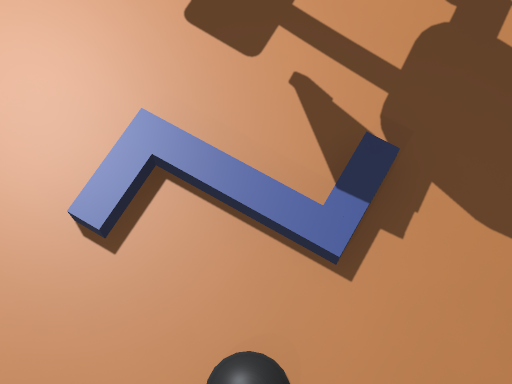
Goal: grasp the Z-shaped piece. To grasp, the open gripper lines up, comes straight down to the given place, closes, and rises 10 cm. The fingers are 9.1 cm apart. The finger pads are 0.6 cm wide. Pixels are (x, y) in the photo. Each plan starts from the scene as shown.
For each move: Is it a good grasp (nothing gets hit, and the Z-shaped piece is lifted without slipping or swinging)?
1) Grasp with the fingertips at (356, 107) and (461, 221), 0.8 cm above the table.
No.
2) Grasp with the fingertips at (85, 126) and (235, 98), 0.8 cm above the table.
No.
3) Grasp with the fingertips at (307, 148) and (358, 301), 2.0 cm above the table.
No.
